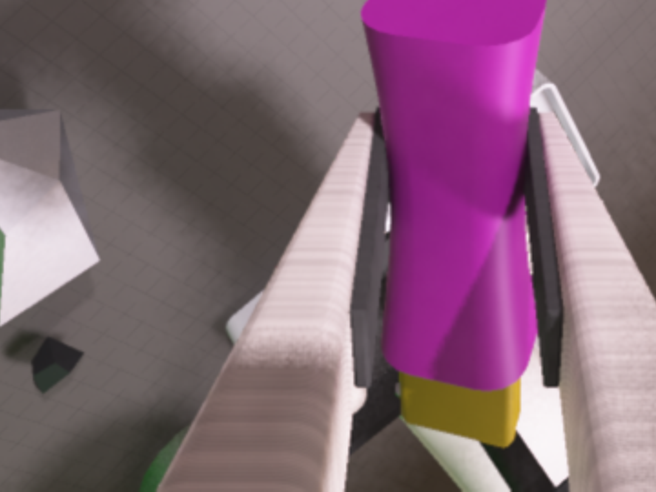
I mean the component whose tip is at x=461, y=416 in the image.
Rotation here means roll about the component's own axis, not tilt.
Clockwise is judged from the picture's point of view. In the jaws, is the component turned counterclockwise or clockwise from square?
clockwise
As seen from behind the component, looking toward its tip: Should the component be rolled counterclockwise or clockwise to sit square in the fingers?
counterclockwise
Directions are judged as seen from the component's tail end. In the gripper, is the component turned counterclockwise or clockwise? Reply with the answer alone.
clockwise
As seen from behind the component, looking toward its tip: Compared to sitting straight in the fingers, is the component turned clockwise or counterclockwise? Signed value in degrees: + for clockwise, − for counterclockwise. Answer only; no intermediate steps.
16
